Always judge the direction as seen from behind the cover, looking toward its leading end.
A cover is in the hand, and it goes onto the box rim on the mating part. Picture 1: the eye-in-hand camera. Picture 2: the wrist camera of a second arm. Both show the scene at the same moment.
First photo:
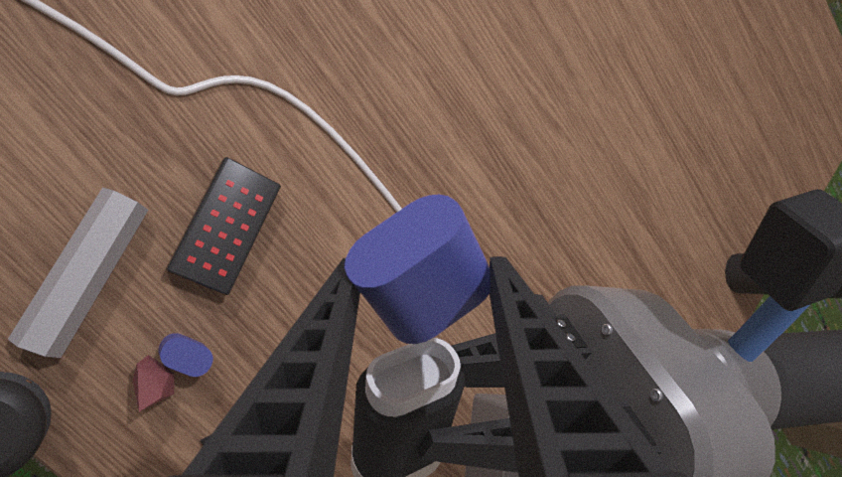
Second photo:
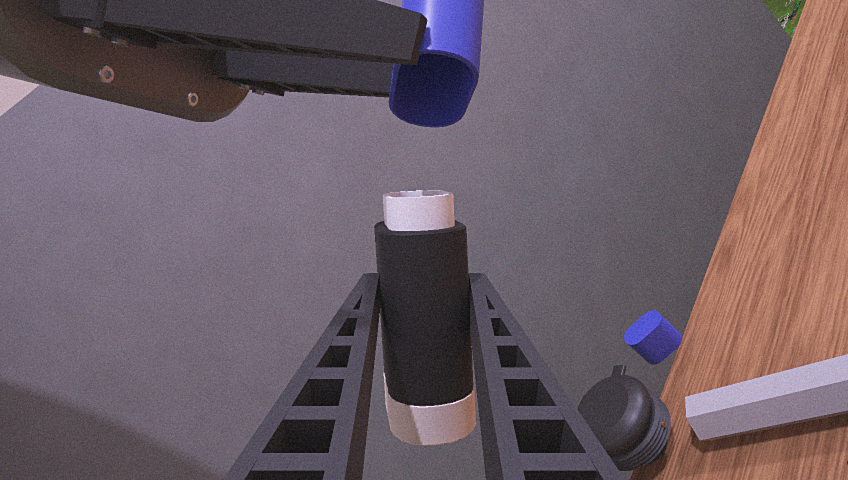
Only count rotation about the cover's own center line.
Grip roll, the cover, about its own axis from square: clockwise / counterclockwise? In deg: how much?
counterclockwise, 28 deg
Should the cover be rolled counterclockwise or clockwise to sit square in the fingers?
clockwise
